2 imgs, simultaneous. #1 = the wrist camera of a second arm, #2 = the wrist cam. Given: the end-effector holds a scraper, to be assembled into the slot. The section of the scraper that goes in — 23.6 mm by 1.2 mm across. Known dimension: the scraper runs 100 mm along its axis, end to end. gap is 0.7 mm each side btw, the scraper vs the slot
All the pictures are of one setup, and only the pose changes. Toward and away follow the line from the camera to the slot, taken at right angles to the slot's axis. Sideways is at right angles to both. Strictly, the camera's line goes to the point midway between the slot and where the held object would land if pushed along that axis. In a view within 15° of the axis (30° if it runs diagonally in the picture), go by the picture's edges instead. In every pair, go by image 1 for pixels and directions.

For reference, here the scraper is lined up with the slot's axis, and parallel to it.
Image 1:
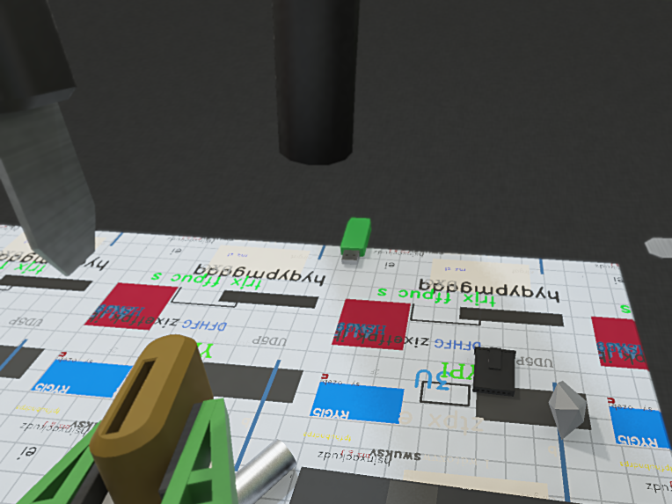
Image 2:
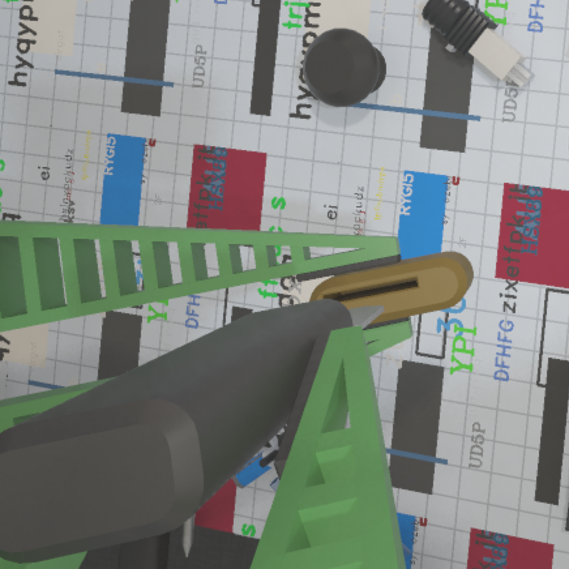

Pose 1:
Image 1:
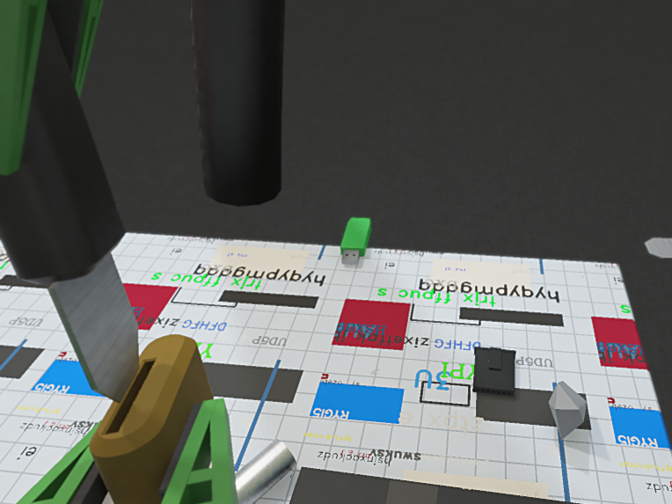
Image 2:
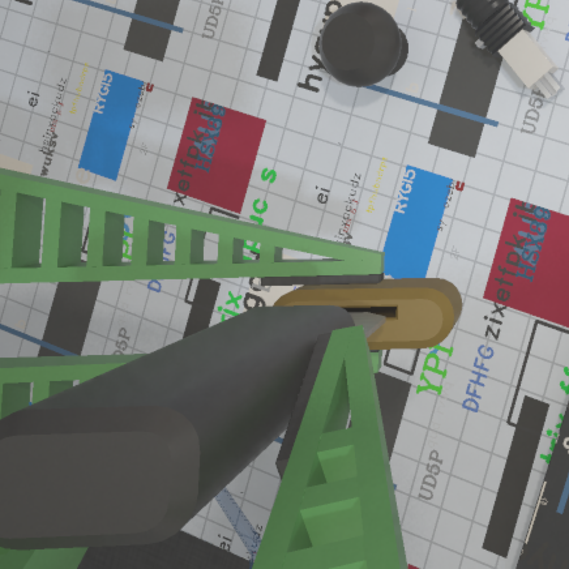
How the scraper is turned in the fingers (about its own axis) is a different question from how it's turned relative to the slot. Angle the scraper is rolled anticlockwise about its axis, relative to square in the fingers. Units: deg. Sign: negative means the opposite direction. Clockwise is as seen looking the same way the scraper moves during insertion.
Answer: -10.1

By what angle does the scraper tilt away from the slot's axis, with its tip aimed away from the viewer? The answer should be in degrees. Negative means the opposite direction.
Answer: 0.1

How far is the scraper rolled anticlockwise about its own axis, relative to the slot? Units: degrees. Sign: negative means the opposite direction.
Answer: 0.0
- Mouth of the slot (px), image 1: [131, 392]

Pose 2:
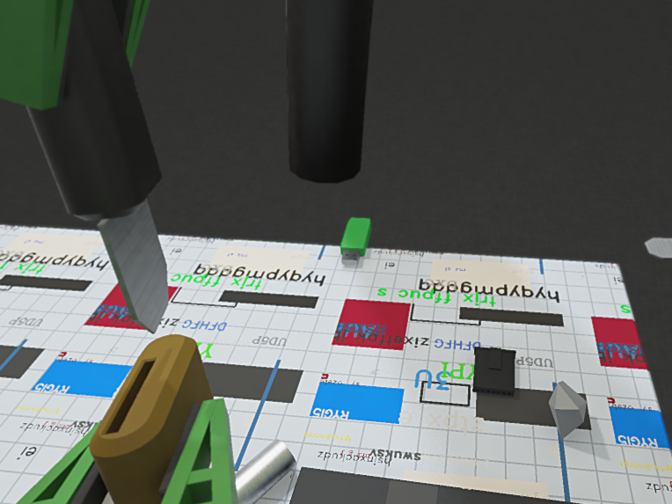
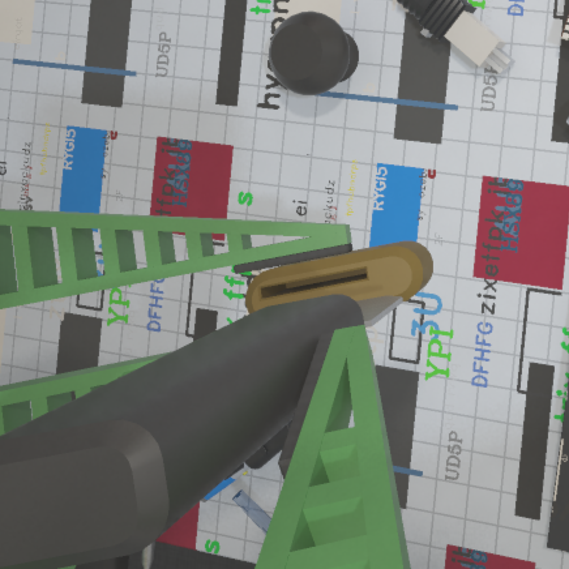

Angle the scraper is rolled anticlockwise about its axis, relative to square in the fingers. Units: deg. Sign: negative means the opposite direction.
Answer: 0.1

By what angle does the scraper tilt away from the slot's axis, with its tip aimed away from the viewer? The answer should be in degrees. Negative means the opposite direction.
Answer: 5.5

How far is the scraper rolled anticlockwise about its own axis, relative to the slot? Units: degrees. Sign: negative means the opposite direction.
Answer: 0.0

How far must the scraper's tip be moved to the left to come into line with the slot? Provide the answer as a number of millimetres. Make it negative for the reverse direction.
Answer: 10
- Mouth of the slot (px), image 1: [131, 392]

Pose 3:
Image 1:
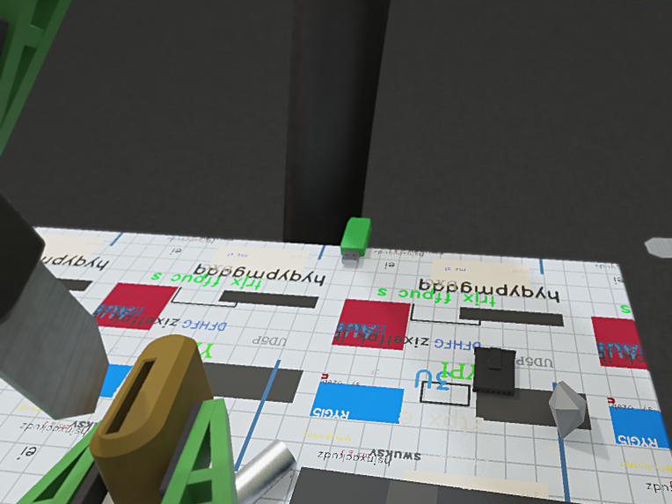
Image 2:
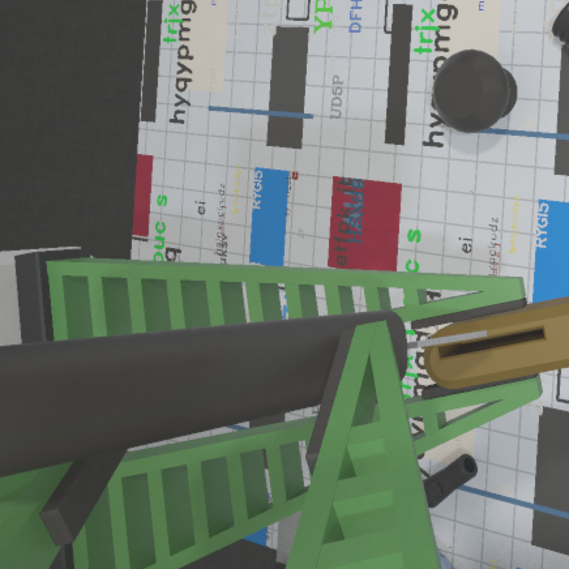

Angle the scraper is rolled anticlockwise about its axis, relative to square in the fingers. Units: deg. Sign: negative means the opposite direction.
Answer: -3.1

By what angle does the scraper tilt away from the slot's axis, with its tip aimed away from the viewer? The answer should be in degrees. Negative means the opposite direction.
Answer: 13.0

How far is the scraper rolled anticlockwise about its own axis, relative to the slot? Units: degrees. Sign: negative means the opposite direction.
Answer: -0.9

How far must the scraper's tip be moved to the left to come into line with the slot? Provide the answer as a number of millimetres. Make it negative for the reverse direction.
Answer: -5
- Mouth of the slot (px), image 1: [131, 392]

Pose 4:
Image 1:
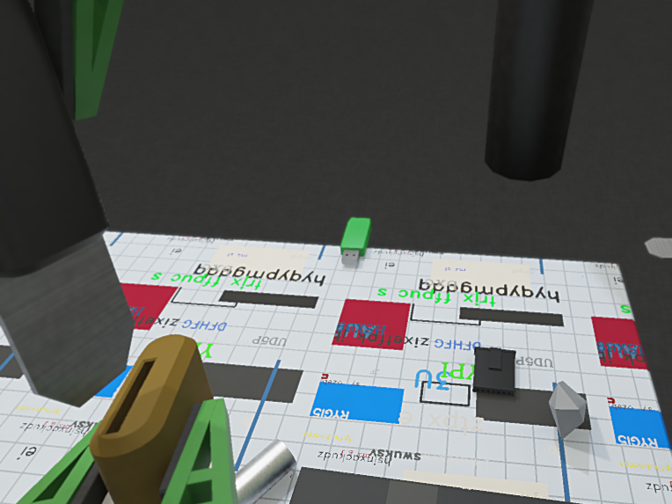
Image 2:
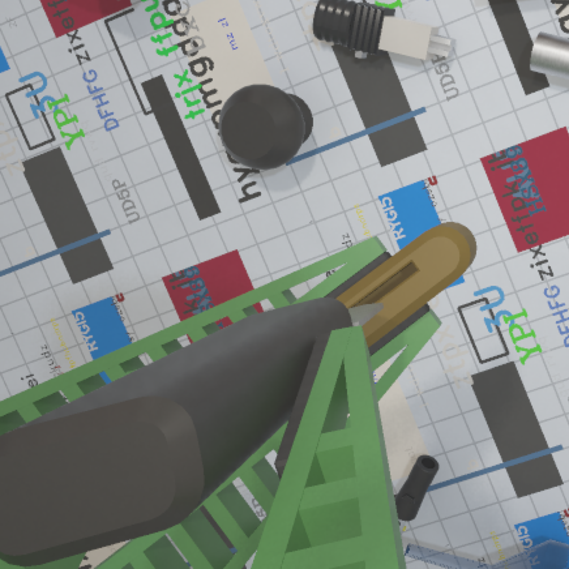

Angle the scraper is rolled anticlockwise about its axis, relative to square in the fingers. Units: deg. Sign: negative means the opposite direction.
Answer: 3.2

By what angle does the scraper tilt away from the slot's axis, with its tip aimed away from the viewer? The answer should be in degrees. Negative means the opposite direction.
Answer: 0.0

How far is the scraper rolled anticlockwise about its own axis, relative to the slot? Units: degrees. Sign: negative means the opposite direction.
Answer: -23.9

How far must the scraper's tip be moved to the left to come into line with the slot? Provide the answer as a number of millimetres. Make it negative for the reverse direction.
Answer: -5
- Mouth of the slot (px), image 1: [131, 392]
